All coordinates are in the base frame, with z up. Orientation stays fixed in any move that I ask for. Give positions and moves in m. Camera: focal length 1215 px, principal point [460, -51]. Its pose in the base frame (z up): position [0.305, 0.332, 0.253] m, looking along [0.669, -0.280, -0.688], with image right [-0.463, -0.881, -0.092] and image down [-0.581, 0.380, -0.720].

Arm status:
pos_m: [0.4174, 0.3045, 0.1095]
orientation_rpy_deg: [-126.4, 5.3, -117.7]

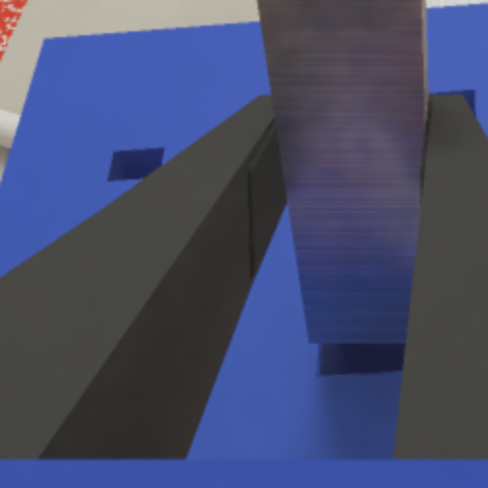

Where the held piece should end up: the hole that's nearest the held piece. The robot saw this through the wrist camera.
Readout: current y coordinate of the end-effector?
0.3045
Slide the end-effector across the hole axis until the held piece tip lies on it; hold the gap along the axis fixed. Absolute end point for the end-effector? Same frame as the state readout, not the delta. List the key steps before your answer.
Now at [0.4174, 0.3045, 0.1095]
Move by [-0.0008, -0.0003, 0.0000]
x: 0.4174 - 0.0008 = 0.4166
y: 0.3045 - 0.0003 = 0.3042
z: 0.1095 + 0.0000 = 0.1095
Final answer: [0.4166, 0.3042, 0.1095]
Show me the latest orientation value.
[-126.4, 5.3, -117.7]
